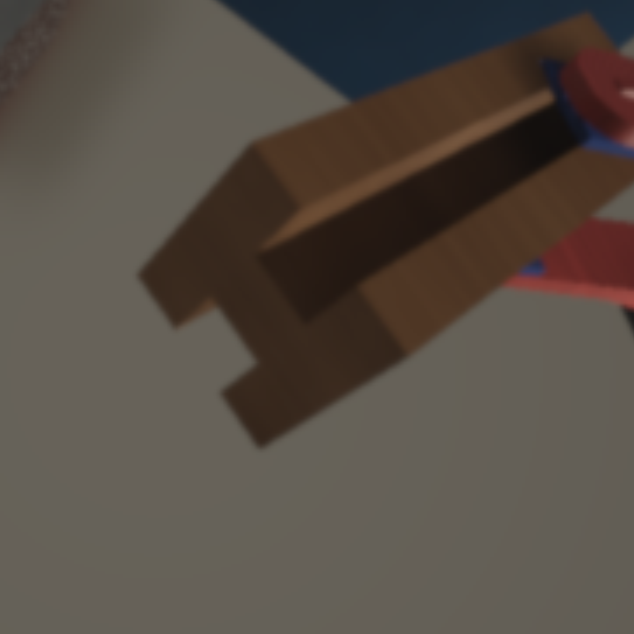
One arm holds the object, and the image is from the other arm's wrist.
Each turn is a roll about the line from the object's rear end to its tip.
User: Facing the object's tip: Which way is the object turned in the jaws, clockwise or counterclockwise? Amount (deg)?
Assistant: 4° clockwise
